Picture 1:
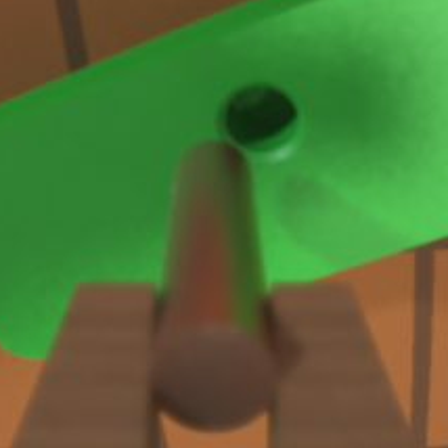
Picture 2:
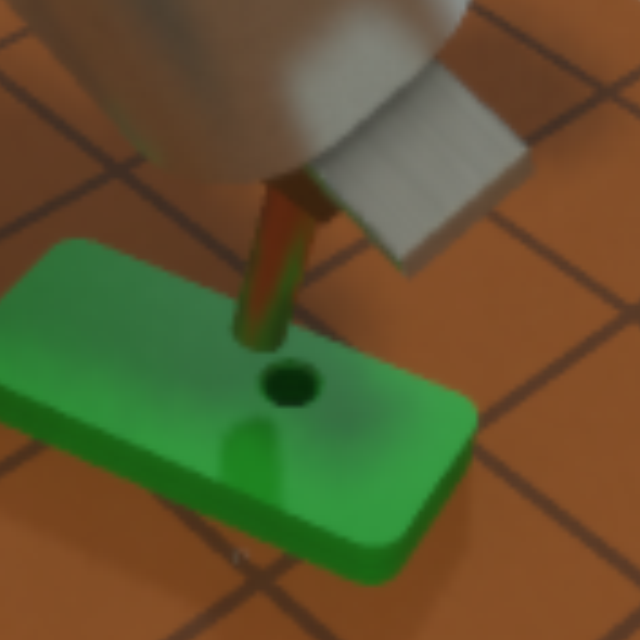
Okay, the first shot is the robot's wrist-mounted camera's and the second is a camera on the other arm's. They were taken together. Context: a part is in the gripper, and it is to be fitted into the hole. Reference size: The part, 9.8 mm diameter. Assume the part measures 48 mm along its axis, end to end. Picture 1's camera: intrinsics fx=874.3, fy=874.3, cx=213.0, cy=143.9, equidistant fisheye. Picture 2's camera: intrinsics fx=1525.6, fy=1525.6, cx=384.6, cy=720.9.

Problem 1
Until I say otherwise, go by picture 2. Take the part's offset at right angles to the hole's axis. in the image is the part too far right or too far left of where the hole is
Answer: too far left
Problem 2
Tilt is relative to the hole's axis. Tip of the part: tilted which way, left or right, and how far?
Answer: 13° to the left
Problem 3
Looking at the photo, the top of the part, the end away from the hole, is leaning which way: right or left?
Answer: right
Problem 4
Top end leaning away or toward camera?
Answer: away
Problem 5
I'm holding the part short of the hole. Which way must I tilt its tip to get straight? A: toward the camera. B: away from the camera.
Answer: B
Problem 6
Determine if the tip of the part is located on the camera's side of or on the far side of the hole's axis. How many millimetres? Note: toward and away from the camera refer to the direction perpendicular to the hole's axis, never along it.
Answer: 3 mm to the far side
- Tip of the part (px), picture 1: (213, 176)
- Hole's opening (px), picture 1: (261, 123)
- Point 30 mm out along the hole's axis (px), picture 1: (247, 252)
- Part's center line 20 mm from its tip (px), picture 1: (213, 237)
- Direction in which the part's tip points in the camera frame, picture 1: [0.00, -0.28, 0.96]
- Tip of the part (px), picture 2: (258, 333)
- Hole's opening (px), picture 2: (290, 383)
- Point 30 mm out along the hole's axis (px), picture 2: (291, 253)
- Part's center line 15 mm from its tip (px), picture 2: (276, 266)
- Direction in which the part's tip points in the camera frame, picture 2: [-0.27, 0.55, 0.79]
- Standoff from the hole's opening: 9 mm
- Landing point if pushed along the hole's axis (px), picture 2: (259, 372)
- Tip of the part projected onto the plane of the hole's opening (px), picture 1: (220, 142)
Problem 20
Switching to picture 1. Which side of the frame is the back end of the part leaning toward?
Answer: Right
